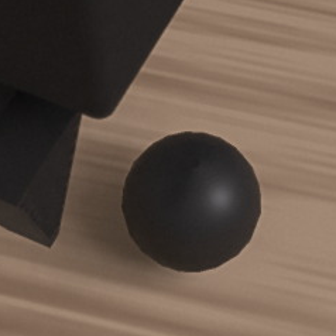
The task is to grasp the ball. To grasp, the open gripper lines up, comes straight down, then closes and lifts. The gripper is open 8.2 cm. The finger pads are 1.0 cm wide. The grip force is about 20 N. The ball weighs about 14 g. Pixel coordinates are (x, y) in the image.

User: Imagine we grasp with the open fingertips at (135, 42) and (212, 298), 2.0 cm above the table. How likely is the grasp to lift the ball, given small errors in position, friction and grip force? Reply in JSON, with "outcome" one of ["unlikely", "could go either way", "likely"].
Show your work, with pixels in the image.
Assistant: Way in: clear.
The fingers overlap it by 1.6 cm from their tips.
Width at the pads: 3.4 cm
Once gripped, the pads press on it about 10° from head-on.
Weight: about 14 g
Center of mass: (191, 202), 0.2 cm horizontally from the middle of where it's gripped
The pads can hold that.
Answer: {"outcome": "likely"}
